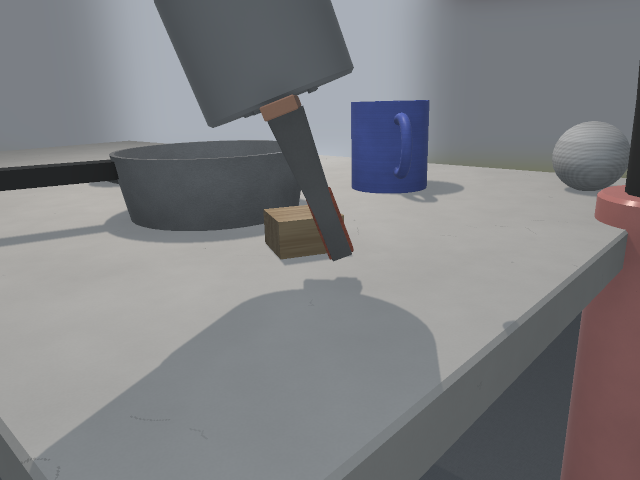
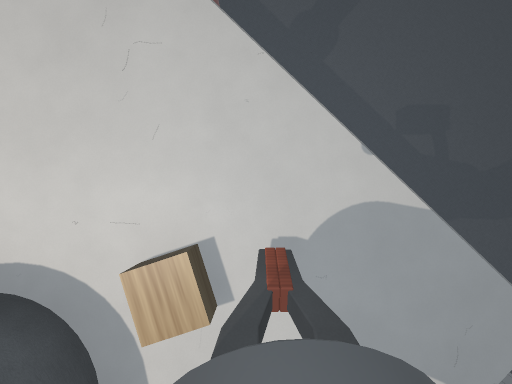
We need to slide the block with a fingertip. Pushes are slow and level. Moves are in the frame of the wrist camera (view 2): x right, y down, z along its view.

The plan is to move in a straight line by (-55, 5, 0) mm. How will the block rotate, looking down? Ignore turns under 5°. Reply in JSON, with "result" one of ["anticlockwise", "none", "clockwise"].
{"result": "anticlockwise"}

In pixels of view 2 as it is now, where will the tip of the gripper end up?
(180, 265)

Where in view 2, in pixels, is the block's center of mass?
(172, 291)

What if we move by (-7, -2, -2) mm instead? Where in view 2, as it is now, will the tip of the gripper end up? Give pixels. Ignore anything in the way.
(262, 255)

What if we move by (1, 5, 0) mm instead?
(277, 265)

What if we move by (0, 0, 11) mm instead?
(273, 252)

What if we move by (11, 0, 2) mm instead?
(293, 256)

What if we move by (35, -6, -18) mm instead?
(346, 254)

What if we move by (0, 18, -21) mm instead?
(278, 303)

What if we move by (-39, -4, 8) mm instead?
(210, 247)

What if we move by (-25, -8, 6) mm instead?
(232, 241)
